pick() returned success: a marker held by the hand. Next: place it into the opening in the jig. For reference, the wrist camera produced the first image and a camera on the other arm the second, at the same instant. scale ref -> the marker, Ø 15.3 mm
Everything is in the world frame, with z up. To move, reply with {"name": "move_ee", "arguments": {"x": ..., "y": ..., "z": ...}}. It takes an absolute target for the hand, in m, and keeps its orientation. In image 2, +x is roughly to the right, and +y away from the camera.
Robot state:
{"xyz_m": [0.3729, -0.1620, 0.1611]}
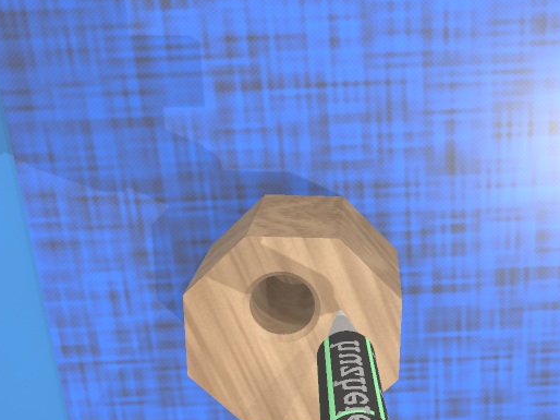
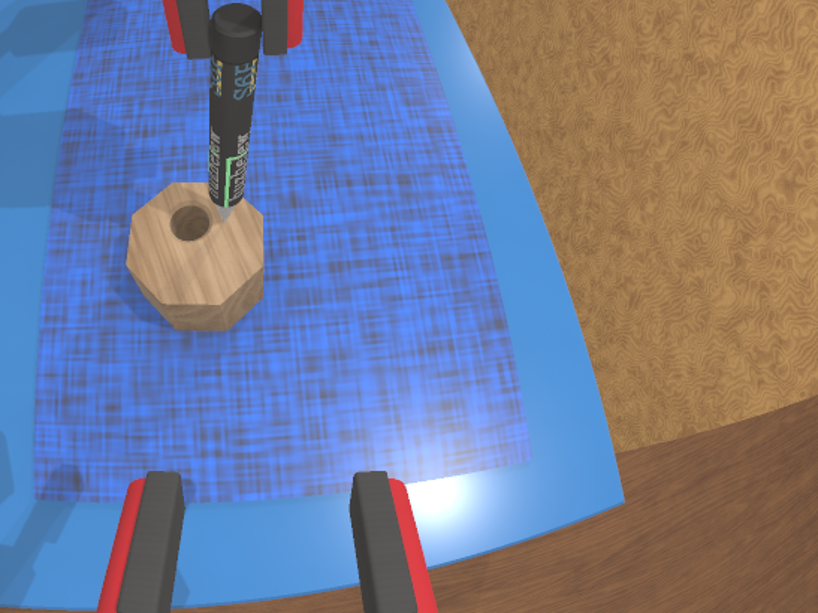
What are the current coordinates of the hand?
[0.3729, -0.1620, 0.1611]
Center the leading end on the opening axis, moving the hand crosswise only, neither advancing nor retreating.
{"name": "move_ee", "arguments": {"x": 0.3556, "y": -0.1604, "z": 0.1611}}
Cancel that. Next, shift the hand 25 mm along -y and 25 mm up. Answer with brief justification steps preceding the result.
Now at [0.3729, -0.1620, 0.1611]
Move by [0.0000, -0.0250, 0.0250]
x: 0.3729 + 0.0000 = 0.3729
y: -0.1620 - 0.0250 = -0.1870
z: 0.1611 + 0.0250 = 0.1861
Answer: {"name": "move_ee", "arguments": {"x": 0.3729, "y": -0.1870, "z": 0.1861}}
